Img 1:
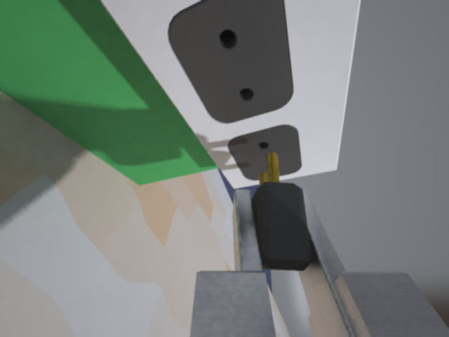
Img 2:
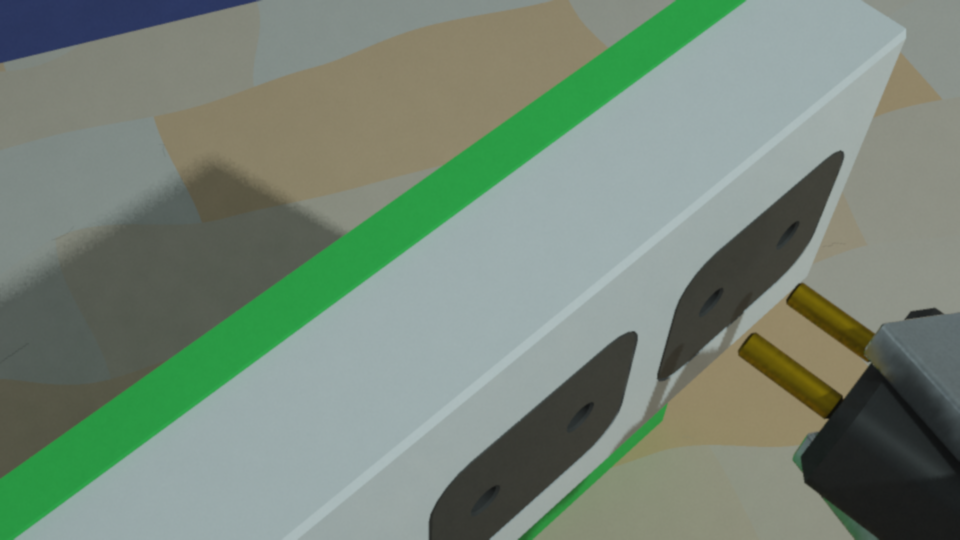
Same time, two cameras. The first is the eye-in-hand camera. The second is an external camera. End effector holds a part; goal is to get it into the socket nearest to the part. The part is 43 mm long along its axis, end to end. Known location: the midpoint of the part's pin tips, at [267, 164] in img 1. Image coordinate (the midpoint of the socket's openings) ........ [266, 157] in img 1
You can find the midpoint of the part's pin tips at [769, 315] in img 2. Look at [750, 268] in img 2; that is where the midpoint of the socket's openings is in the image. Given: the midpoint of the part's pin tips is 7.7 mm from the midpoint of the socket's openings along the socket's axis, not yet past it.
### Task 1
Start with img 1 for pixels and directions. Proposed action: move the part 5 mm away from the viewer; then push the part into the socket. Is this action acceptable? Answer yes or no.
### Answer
No. Tilt the part's tail end 5° to the right and 7° toward the viewer, pivoting on its leading end. Twist it 22° anticlockwise, as seen from its tail end. Then make that move, and push it straight in.

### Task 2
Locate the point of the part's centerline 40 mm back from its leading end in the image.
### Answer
[271, 259]

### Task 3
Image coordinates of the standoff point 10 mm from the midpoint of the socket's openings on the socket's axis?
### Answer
[269, 174]

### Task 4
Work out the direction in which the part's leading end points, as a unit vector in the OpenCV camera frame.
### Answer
[0.05, -0.89, 0.45]

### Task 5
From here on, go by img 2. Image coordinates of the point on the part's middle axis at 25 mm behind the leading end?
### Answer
[909, 417]

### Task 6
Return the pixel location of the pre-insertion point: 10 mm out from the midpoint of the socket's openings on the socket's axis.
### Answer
[801, 307]

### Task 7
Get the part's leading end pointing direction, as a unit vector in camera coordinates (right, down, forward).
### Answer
[-0.76, -0.59, 0.27]

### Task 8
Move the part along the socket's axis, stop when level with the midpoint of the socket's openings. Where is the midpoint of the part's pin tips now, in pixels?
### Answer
[730, 285]

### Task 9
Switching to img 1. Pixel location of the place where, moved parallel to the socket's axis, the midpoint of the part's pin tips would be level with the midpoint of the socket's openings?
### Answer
[265, 151]

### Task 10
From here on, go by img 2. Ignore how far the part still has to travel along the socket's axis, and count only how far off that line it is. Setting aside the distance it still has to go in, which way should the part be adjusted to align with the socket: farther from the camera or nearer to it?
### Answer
Farther

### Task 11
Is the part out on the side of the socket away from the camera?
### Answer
No

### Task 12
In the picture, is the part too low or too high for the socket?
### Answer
It's too low in the picture.

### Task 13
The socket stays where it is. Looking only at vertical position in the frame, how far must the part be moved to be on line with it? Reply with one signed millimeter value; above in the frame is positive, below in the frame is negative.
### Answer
+4 mm
